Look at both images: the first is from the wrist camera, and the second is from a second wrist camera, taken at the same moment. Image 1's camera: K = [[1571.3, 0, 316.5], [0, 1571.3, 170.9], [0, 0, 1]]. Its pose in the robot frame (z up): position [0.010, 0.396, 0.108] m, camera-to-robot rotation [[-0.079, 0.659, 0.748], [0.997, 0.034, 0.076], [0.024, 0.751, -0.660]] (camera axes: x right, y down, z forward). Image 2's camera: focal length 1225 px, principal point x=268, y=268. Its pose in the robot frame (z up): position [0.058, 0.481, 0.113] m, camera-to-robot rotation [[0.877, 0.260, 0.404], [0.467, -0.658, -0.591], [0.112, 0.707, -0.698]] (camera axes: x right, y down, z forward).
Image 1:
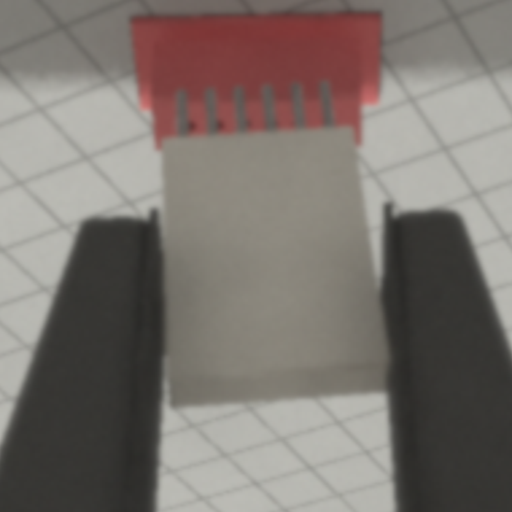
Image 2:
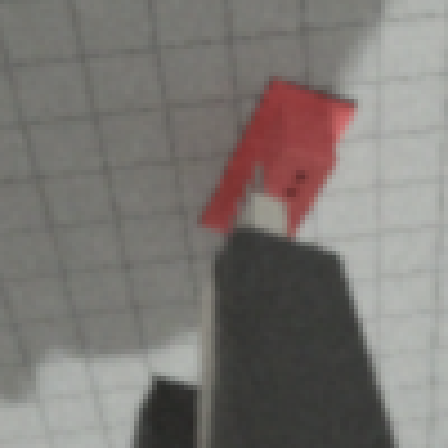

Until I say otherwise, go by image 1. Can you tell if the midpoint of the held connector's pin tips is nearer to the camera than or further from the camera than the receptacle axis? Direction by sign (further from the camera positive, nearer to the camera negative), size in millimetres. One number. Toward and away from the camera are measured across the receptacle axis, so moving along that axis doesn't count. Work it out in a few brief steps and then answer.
Image 1: tip at x=252, y=89, receptacle at x=257, y=125
Image 2: tip at x=238, y=210, receptacle at x=277, y=216
Let g be the gap along the axis, d the offset away from image 1's camera, and s the offset to the right in image 1
s ≈ -0.4 mm
In image 1 it looks -3.2 mm out along the axis: 0.67 g + 0.75 d = -3.2
In image 2 it looks -4.4 mm across the axis (right is positive): 0.88 d + 0.47 s = -4.4
Solving: g = 0.6 mm, d = -4.8 mm
=> -4.8
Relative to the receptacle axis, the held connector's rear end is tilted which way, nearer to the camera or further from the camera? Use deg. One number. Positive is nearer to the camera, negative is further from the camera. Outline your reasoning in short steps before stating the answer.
If it were straight, the held connector would be seen about 40° from end-on
It's seen about 40° from end-on
Its rear end leans 40 - 40 = 0°
=> 0
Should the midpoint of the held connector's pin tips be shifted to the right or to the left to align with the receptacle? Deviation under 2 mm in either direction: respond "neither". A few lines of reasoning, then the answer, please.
Tip at x=252, y=89, receptacle at x=257, y=125
Gap along the axis ≈ 0.6 mm
Pushed straight in, it lands at x=253, y=85
Its miss has a component of 4.9 px to the left
Scale that way ≈ 11.08 px/mm
Offset = 4.9 / 11.08 = 0.4 mm
=> neither
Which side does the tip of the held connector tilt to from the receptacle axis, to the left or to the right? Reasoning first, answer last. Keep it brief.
Tip at x=252, y=89
30 mm back along its center line: x=276, y=346
If it were straight, that would be at x=250, y=348
The difference has a component of 25.4 px to the right
At about 13.31 px/mm, that's 25.4 / 13.31 = 1.9 mm
Its rear end leans asin(1.9 / 30) = 4° that way, so its tip points to the left
=> Left
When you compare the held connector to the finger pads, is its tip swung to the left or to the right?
Left
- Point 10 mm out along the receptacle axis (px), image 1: x=257, y=202
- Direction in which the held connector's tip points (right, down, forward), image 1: [-0.09, -0.68, 0.73]
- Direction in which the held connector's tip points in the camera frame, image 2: [-0.05, -0.64, 0.77]
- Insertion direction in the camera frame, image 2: [-0.03, -0.69, 0.73]
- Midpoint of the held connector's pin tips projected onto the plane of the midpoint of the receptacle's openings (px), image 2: x=238, y=206
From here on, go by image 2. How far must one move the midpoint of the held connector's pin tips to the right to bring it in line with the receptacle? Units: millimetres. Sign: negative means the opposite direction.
+4.5
